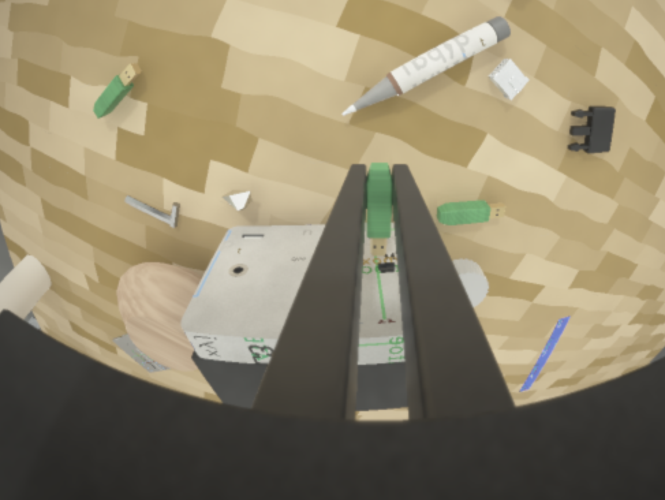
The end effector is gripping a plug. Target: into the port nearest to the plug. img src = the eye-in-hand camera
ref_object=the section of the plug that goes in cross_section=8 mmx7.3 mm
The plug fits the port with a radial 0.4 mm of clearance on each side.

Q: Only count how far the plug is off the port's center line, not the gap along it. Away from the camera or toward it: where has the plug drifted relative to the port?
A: Away from it
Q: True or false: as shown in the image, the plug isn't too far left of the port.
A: False
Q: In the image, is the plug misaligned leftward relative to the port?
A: Yes
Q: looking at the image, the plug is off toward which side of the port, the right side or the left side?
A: the left side
